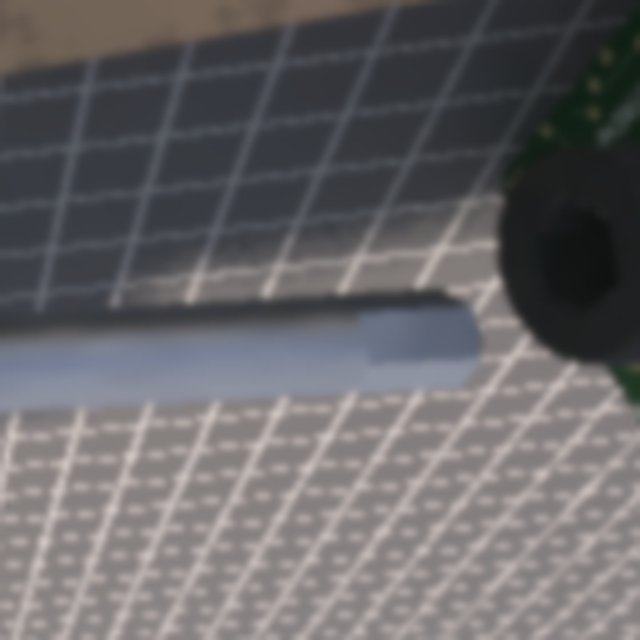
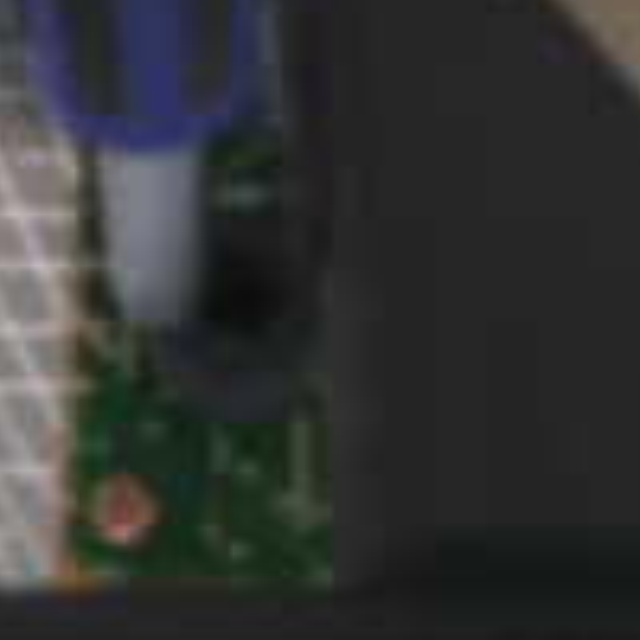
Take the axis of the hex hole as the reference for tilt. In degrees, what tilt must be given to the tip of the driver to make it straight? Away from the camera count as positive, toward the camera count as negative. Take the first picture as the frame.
+2°

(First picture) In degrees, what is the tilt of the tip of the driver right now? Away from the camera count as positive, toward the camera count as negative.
-2°

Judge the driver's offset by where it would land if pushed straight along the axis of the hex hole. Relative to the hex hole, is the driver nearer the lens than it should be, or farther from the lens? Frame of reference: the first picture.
Farther

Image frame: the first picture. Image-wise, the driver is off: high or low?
Low
